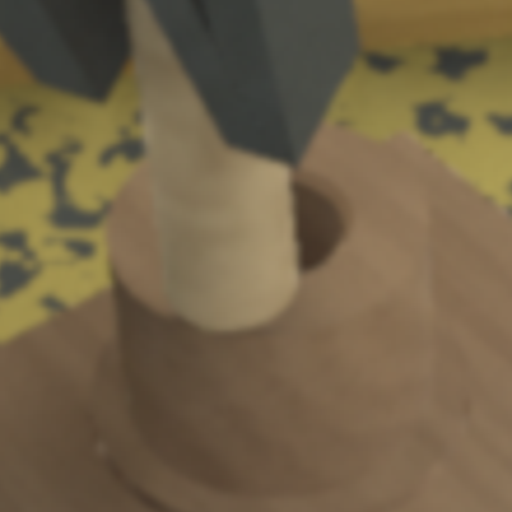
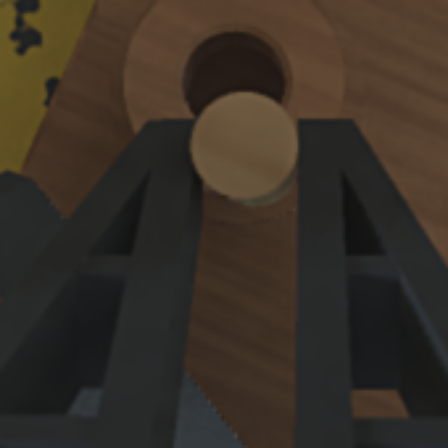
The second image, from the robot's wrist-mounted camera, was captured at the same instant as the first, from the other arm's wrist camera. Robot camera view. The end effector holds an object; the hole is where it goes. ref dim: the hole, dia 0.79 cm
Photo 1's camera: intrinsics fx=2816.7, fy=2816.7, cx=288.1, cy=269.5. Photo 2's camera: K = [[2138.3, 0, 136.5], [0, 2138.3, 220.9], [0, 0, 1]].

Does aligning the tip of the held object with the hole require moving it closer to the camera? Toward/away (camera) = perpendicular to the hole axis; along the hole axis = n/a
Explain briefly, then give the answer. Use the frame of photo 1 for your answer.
Lower end at (231, 282), hole at (267, 222)
Gap along the axis ≈ 1.7 mm
Pushed straight in, it lands at (234, 307)
Its miss has a component of 82.6 px closer to the camera
Scale that way ≈ 13.38 px/mm
Offset = 82.6 / 13.38 = 6.2 mm
Final answer: No

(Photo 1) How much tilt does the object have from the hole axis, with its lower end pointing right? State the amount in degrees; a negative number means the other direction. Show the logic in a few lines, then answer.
Lower end at (231, 282)
10 mm back along its center line: (214, 132)
If it were straight, that would be at (217, 129)
The difference has a component of 3.5 px left
At about 21.13 px/mm, that's 3.5 / 21.13 = 0.2 mm
Its back end leans asin(0.2 / 10) = 1° that way, so its lower end points right
Final answer: 1

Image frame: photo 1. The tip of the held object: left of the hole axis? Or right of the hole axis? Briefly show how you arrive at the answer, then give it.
Lower end at (231, 282), hole at (267, 222)
Gap along the axis ≈ 1.7 mm
Pushed straight in, it lands at (234, 307)
Its miss has a component of 40.1 px left
Scale that way ≈ 19.61 px/mm
Offset = 40.1 / 19.61 = 2.0 mm
Final answer: Left

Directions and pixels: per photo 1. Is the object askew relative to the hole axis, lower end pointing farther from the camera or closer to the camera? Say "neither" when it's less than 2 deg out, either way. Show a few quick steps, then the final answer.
Lower end at (231, 282)
10 mm back along its center line: (214, 132)
If it were straight, that would be at (217, 129)
The difference has a component of 2.0 px closer to the camera
At about 13.68 px/mm, that's 2.0 / 13.68 = 0.1 mm
Its back end leans asin(0.1 / 10) = 1° that way, so its lower end points farther from the camera
Final answer: neither
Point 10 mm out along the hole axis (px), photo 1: (255, 72)
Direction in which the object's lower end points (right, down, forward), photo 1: [0.07, 0.72, 0.70]
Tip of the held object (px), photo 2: (255, 162)
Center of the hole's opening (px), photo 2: (233, 81)
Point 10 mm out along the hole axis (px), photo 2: (229, 68)
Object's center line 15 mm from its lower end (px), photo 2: (250, 154)
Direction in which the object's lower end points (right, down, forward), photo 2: [0.08, 0.01, 1.00]
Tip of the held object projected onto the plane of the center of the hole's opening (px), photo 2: (255, 163)

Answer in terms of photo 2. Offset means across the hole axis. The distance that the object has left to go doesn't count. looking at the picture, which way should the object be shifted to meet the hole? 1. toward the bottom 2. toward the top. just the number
2

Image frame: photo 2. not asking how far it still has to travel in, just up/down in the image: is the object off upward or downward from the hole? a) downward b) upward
a
